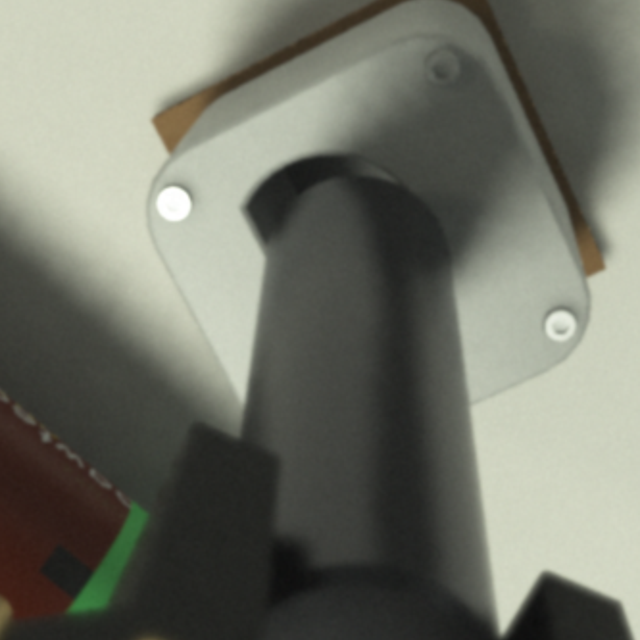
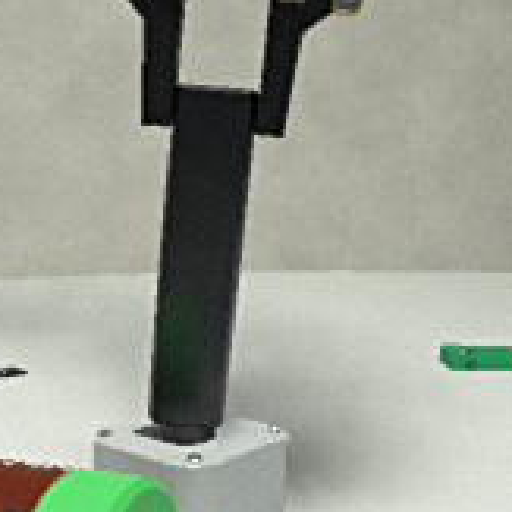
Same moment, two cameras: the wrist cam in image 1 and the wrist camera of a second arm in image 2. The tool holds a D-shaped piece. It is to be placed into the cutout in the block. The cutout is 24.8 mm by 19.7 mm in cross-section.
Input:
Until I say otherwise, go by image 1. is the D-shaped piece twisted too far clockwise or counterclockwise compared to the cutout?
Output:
counterclockwise
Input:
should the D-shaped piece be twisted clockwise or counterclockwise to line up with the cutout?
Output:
clockwise
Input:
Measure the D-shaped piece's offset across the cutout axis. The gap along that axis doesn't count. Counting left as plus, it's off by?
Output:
-3.8 mm
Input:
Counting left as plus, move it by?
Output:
3.8 mm
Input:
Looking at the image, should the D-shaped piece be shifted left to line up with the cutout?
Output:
Yes
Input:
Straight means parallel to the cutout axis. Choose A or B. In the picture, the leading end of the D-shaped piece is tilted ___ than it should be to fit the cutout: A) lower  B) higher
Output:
B
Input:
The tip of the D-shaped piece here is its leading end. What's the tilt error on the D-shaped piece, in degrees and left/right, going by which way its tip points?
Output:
2.7° left
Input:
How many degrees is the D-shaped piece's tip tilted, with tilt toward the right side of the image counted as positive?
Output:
-2.7°
